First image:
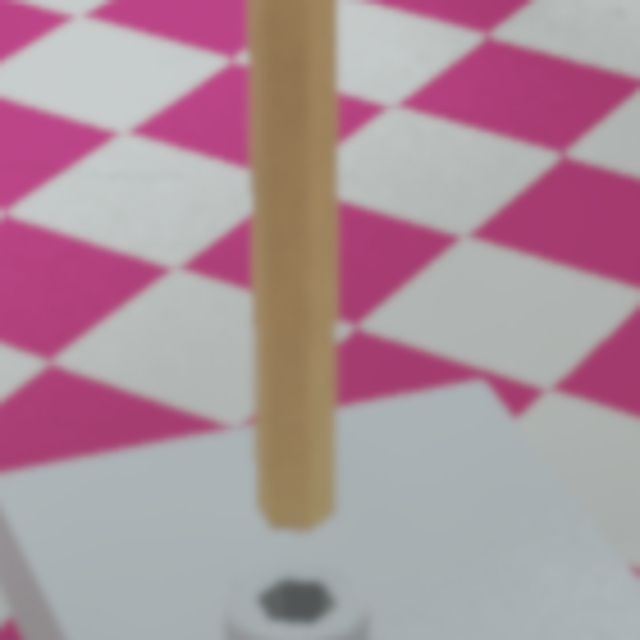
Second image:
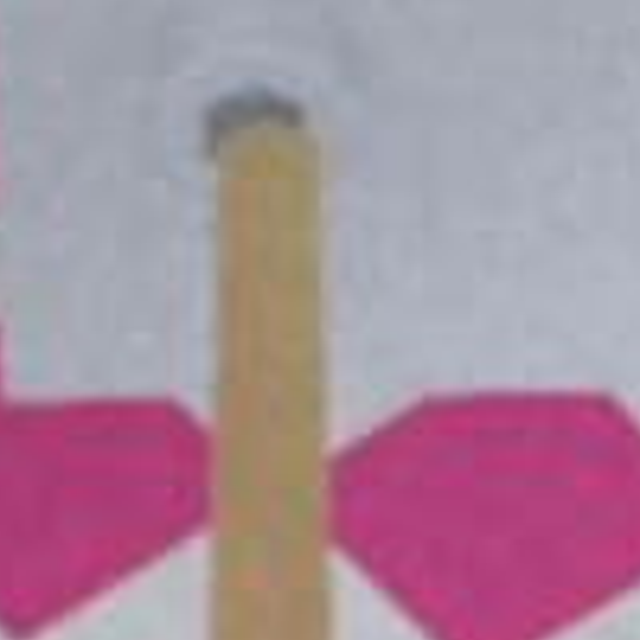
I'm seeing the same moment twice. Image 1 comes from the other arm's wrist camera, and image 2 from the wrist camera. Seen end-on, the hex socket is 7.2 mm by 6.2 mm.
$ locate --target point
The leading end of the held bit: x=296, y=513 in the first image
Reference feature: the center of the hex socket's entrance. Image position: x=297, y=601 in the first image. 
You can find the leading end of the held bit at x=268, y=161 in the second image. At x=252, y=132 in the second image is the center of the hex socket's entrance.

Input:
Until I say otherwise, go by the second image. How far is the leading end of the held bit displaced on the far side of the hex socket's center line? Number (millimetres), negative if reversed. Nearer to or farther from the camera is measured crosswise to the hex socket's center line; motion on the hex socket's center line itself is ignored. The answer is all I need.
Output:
-3

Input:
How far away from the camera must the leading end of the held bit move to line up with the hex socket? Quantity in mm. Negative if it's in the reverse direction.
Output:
3

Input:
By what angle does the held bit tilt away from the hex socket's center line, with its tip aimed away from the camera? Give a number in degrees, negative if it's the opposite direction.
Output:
-0.2

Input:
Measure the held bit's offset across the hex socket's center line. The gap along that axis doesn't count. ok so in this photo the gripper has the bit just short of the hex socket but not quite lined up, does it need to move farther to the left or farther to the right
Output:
farther to the left
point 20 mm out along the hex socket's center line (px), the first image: x=296, y=399
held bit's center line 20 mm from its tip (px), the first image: x=294, y=306
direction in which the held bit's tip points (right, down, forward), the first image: [-0.01, 0.81, 0.58]
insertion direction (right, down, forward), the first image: [-0.01, 0.82, 0.58]
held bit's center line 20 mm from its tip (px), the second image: x=269, y=380
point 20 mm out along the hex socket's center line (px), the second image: x=255, y=339
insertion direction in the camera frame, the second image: [0.00, -0.51, 0.86]
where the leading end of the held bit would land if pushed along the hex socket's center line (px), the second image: x=267, y=94
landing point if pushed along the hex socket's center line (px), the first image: x=296, y=581

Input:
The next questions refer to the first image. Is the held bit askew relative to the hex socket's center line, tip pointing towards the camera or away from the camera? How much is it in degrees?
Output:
0.3° away
